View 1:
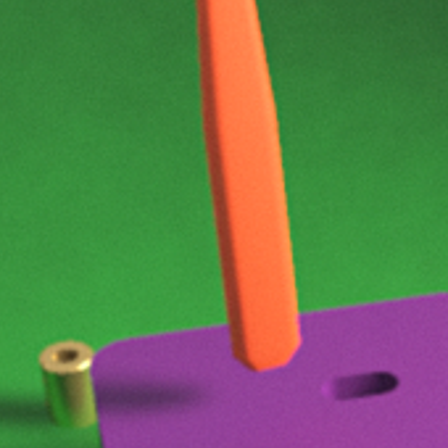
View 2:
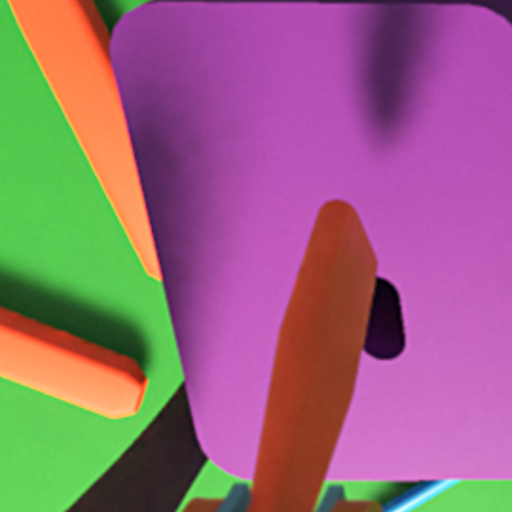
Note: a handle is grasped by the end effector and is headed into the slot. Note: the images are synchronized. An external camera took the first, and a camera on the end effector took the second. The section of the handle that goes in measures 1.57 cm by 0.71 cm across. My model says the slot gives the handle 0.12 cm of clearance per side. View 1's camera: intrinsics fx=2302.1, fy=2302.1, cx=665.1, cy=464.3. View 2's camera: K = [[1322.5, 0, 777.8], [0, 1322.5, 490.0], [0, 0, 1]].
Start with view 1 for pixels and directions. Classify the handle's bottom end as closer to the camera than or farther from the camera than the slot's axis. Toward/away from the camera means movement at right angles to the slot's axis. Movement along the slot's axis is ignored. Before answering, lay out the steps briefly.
View 1: leading end at x=267, y=364, slot at x=360, y=385
View 2: leading end at x=349, y=233, slot at x=379, y=318
Let g be the gap along the axis, d the offset away from view 1's camera, and s the offset to the right in view 1
s ≈ -20.6 mm
In view 1 it looks 6.0 mm out along the axis: 0.82 g + 0.58 d + 0.01 s = 6.0
In view 2 it looks -11.8 mm across the axis (right is positive): 0.9 d + 0.43 s = -11.8
Solving: g = 9.9 mm, d = -3.3 mm
Answer: closer
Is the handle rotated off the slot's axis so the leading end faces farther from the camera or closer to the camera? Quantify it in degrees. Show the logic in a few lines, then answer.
If it were straight, the handle would be seen about 55° from end-on
It's seen about 64° from end-on
Its rear end leans 64 - 55 = 9° farther from the camera, so its leading end points closer to the camera
Answer: 9 degrees closer
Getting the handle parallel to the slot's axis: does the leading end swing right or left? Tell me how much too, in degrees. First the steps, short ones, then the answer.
Leading end at x=267, y=364
50 mm back along its center line: x=242, y=156
If it were straight, that would be at x=249, y=171
The difference has a component of 5.9 px left
At about 4.75 px/mm, that's 5.9 / 4.75 = 1.2 mm
Its rear end leans asin(1.2 / 50) = 1° that way, so its leading end points right
Answer: 1 degree left
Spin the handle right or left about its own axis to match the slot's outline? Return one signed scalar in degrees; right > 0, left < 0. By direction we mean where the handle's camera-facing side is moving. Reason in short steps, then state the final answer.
Across its leading end, its midline runs from x=248, y=369 to x=286, y=359
Matched to the slot, that would run from x=246, y=367 to x=288, y=361
So it's rolled about 14° right
Answer: -14
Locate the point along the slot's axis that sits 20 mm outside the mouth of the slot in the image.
x=356, y=313
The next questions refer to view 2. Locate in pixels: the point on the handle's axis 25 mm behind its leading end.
x=337, y=282
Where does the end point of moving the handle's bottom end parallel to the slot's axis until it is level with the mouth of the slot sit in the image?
x=362, y=216
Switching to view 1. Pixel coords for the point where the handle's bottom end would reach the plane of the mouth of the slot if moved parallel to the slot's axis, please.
x=270, y=400
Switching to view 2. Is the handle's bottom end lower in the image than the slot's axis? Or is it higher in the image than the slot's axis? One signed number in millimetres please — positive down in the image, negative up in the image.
-20.9
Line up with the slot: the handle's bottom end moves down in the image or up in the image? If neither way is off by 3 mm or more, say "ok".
down
